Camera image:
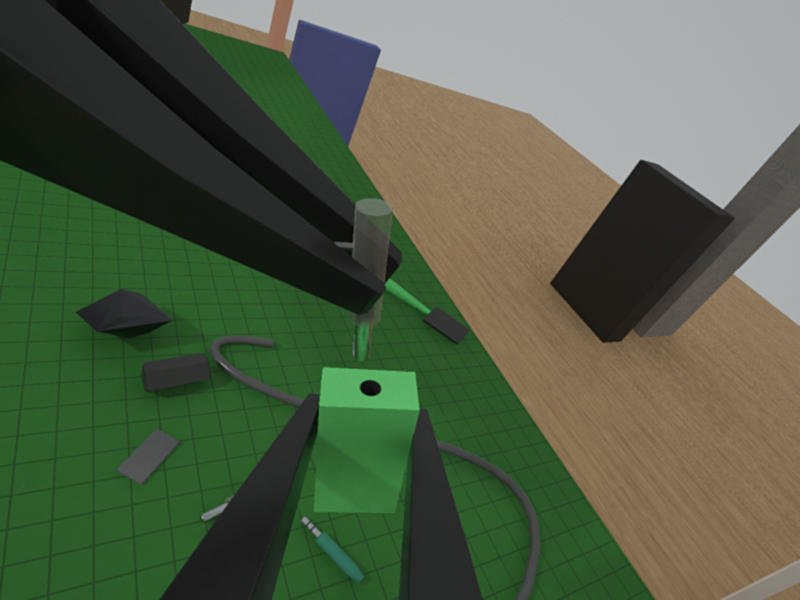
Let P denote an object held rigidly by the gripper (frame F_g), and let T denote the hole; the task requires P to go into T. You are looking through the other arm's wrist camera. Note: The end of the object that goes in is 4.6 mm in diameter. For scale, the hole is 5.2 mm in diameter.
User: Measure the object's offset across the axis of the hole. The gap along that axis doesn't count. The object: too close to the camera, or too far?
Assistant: Too far
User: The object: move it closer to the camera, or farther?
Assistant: Closer
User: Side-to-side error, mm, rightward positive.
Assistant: -3.6 mm
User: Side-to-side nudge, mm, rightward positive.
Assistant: 3.6 mm
